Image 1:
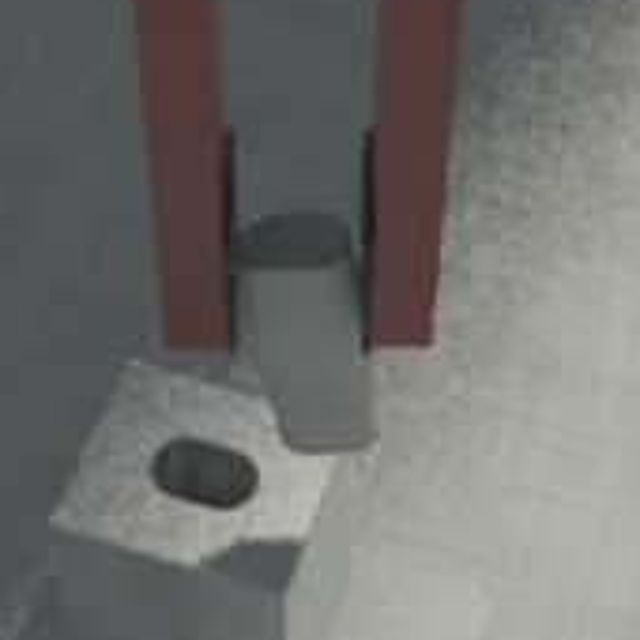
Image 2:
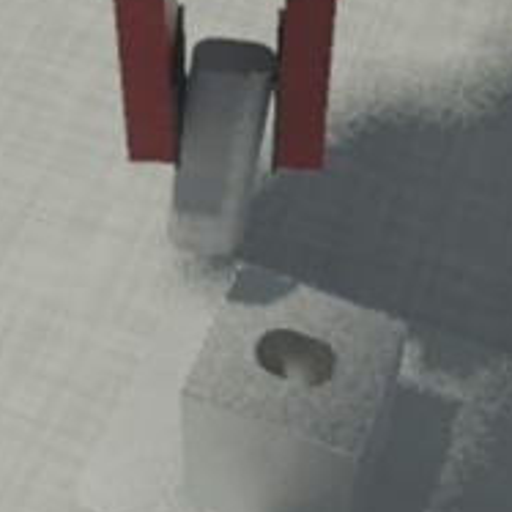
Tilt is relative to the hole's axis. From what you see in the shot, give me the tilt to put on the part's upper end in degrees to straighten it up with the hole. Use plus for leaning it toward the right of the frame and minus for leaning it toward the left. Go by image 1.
6°

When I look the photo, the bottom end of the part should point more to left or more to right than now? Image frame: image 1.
left

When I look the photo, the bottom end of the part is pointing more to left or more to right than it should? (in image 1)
right

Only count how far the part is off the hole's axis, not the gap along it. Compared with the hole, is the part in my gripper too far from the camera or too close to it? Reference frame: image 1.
It's too close to the camera.

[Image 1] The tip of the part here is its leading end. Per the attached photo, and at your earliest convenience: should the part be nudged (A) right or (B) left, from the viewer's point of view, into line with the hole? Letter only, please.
B

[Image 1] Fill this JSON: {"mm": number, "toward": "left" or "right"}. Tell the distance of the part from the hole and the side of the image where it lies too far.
{"mm": 13, "toward": "right"}

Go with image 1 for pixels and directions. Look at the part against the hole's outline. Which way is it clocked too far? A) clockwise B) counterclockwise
B

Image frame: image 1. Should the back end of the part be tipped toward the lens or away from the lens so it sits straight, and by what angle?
Away from the lens, 5°

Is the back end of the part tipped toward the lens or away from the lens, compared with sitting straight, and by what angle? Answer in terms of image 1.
Toward the lens, 5°

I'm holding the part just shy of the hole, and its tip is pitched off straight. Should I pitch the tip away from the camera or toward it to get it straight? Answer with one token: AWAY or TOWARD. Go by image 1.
TOWARD
